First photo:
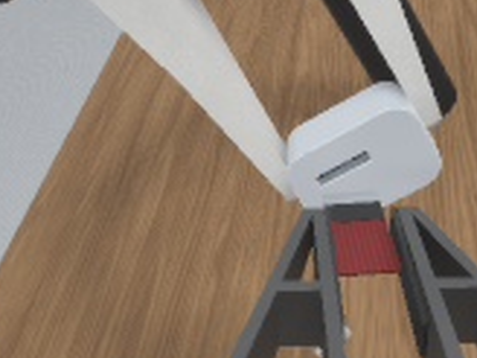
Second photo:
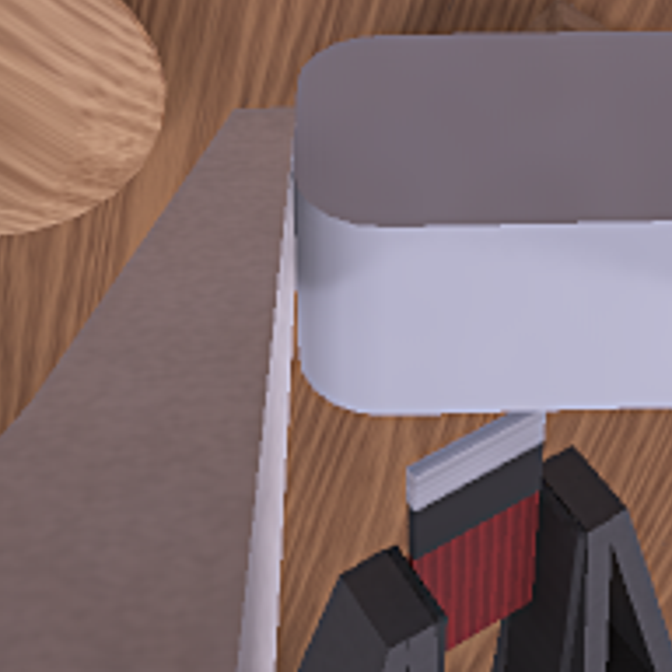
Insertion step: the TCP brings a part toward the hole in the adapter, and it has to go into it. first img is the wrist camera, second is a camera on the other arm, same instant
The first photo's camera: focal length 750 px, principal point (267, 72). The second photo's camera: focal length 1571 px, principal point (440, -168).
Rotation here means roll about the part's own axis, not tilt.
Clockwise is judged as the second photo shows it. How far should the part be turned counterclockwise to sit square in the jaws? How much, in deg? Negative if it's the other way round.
1.7

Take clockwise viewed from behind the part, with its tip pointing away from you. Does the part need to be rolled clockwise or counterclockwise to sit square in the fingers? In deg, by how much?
clockwise, 1.7°
